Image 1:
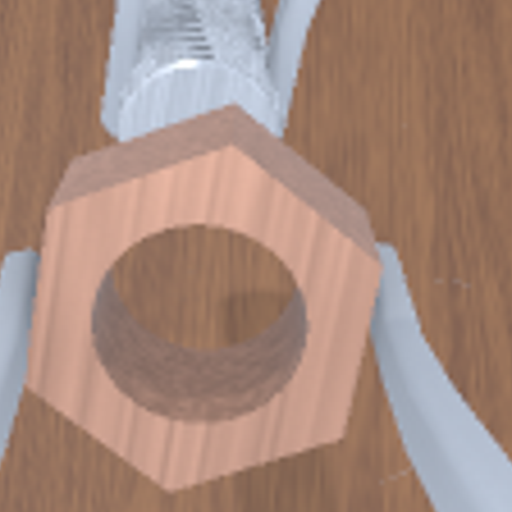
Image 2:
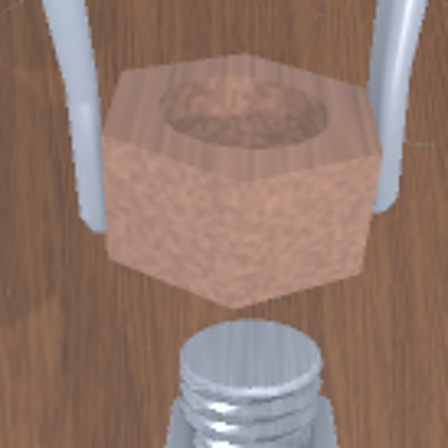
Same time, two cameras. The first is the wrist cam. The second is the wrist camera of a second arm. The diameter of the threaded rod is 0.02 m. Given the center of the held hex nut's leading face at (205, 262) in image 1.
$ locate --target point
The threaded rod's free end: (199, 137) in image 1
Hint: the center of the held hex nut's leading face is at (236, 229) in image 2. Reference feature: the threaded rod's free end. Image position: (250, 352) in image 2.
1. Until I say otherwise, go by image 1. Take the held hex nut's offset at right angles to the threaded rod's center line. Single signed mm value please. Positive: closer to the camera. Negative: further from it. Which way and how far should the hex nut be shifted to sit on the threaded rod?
9

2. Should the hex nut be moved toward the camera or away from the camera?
toward the camera

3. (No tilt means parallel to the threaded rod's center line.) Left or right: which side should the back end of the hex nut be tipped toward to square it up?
Right

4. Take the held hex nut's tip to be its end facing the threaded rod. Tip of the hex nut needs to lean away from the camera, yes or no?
No

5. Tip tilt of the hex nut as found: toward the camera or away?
As found, the tip is tilted 9.0° away from the camera.

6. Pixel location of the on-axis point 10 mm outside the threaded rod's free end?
(200, 174)

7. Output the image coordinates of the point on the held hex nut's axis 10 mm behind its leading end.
(202, 298)

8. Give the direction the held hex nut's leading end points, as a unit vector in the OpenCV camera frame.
[0.03, -0.29, 0.96]

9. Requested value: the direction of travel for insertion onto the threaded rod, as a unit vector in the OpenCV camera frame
[-0.02, -0.44, 0.90]

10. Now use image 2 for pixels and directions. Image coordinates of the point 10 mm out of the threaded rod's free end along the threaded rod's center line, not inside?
(250, 286)

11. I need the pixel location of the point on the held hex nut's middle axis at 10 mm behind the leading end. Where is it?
(240, 162)

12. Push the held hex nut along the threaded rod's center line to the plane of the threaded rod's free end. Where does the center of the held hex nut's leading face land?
(237, 321)

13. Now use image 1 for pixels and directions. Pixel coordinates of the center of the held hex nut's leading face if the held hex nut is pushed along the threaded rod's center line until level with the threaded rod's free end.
(203, 203)

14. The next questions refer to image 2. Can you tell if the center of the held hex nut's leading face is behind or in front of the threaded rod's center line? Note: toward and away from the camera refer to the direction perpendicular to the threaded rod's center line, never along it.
Behind

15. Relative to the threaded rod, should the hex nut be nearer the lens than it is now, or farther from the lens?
Nearer

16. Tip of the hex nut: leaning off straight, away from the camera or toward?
Away

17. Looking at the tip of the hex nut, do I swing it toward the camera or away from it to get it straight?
Toward
